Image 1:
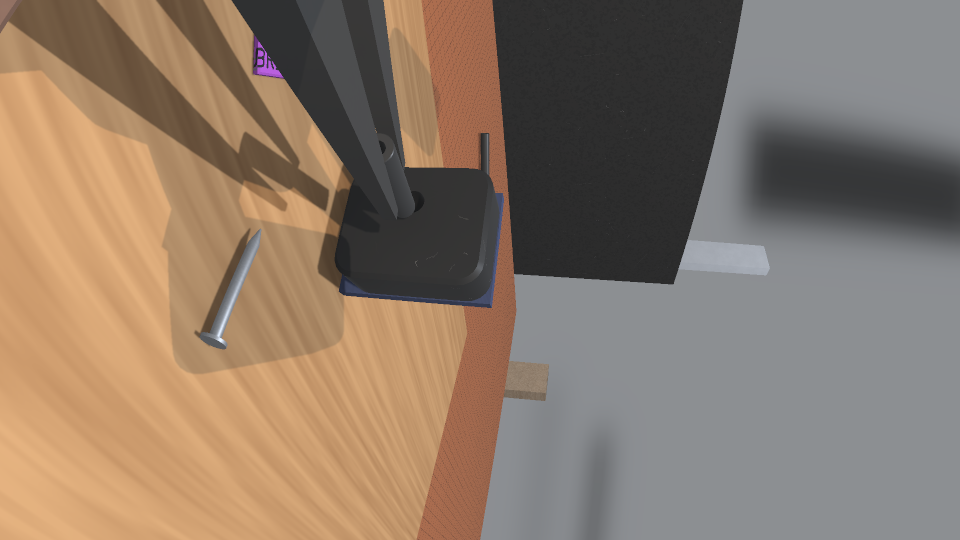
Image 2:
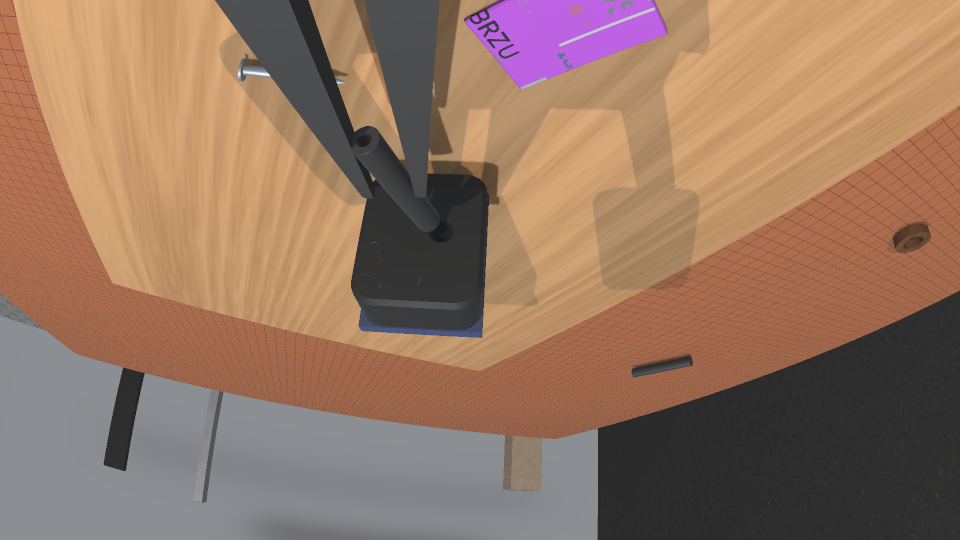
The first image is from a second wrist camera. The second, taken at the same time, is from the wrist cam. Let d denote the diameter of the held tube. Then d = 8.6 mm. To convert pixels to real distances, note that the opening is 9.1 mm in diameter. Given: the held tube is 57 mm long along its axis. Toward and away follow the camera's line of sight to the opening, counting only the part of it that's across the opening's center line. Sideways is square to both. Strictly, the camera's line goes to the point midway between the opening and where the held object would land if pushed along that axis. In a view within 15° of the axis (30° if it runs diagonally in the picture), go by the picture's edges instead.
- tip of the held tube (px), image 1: (403, 206)
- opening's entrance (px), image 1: (412, 201)
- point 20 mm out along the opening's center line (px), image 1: (396, 175)
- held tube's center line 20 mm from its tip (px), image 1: (396, 190)
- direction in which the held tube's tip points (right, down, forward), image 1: [-0.04, 0.13, 0.99]
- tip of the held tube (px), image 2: (428, 220)
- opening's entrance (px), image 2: (441, 231)
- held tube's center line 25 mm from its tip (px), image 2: (405, 191)
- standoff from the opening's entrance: 5.0 mm
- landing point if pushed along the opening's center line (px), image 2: (429, 228)
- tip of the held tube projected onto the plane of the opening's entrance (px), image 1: (407, 212)
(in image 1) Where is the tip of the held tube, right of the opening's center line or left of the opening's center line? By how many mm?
left, 3.7 mm
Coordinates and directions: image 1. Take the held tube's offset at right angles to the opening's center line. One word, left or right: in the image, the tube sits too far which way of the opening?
left
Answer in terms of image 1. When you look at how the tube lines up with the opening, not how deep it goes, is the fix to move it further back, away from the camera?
Yes
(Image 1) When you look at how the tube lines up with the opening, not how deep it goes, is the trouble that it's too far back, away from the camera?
No
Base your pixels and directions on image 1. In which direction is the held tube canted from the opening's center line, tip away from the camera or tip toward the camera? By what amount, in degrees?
away, 16°
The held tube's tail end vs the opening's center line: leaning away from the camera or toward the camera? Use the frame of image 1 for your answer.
toward
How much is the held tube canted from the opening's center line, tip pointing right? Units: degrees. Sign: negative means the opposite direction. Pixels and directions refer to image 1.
-3
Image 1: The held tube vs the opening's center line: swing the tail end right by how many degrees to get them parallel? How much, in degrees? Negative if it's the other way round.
-3
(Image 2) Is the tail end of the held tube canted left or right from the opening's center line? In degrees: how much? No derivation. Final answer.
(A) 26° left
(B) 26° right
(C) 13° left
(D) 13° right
C
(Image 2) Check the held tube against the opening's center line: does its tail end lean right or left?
left
